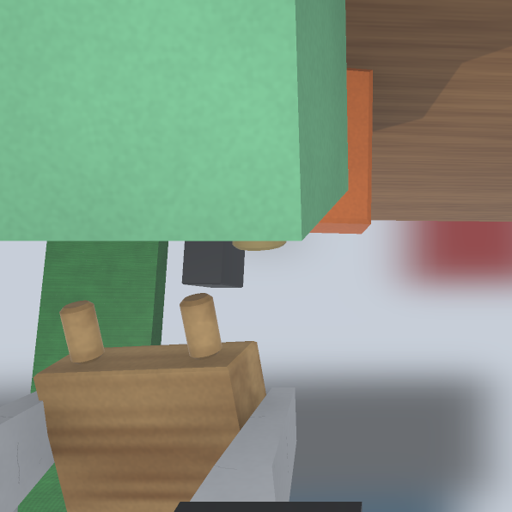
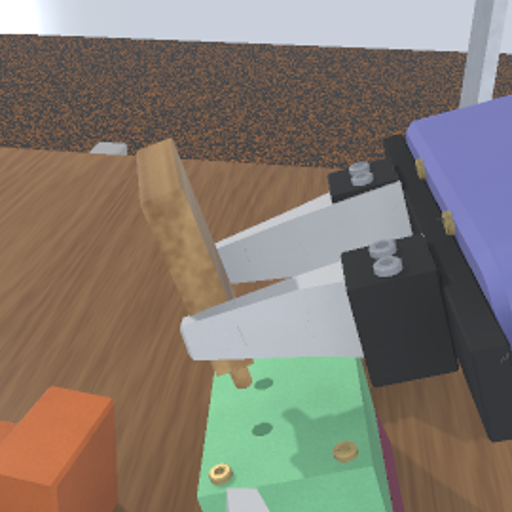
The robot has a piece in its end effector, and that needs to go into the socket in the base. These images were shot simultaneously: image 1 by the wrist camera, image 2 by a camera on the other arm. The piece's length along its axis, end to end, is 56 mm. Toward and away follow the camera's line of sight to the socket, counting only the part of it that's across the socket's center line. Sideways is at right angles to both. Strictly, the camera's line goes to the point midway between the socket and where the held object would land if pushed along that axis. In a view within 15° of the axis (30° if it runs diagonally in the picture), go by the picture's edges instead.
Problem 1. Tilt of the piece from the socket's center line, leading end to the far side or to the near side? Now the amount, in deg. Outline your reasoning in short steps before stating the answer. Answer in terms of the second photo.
Leading end at x=238, y=360
50 mm back along its center line: x=167, y=192
If it were straight, that would be at x=177, y=180
The difference has a component of 6.9 px to the near side
At about 1.27 px/mm, that's 6.9 / 1.27 = 5.4 mm
Its rear end leans asin(5.4 / 50) = 6° that way, so its leading end points to the far side
=> far side, 6°
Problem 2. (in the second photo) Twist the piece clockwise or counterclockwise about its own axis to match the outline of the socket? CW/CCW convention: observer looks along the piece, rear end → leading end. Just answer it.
clockwise
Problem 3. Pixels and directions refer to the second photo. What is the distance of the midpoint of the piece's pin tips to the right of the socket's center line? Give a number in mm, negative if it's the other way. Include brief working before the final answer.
Leading end at x=238, y=360, socket at x=263, y=405
Gap along the axis ≈ 14.8 mm
Pushed straight in, it lands at x=254, y=407
Its miss has a component of 8.8 px left
Scale that way ≈ 3.85 px/mm
Offset = 8.8 / 3.85 = 2.3 mm
=> -2.3
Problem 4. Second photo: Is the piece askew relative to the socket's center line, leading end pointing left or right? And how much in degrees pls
right, 3°
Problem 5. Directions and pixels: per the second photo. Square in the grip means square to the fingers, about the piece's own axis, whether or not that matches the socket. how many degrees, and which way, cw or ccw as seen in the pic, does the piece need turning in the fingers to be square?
10° cw
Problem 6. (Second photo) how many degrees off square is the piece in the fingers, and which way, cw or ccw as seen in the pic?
10° ccw
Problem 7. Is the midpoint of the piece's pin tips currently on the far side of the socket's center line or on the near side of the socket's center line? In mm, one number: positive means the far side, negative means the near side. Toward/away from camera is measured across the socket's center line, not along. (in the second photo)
0.4
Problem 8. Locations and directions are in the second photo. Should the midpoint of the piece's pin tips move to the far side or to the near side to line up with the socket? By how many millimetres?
near side, 0.4 mm
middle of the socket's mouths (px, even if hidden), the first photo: x=118, y=202
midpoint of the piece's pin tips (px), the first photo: x=134, y=300
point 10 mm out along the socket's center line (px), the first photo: x=123, y=273
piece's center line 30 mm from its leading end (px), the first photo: x=173, y=483
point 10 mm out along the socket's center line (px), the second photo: x=252, y=373
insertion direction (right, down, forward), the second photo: [0.30, 0.88, 0.37]
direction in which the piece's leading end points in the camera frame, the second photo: [0.34, 0.82, 0.46]
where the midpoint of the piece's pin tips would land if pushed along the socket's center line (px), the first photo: x=127, y=200
